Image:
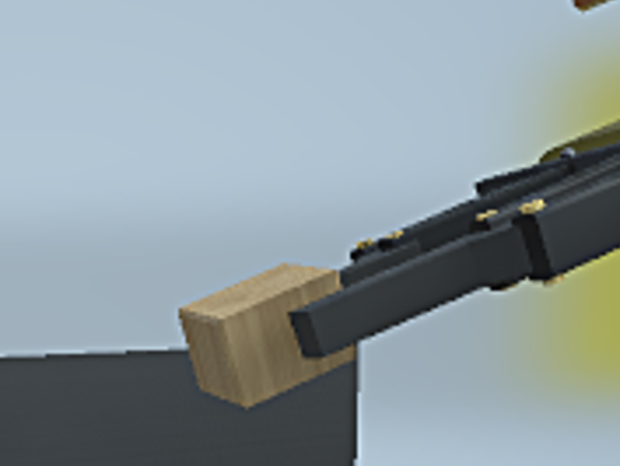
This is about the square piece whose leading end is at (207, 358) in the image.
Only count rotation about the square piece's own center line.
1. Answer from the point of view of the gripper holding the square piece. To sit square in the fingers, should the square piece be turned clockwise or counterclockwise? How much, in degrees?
Clockwise, 10°
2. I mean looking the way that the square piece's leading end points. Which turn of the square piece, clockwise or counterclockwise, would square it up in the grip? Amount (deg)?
Clockwise, 10°
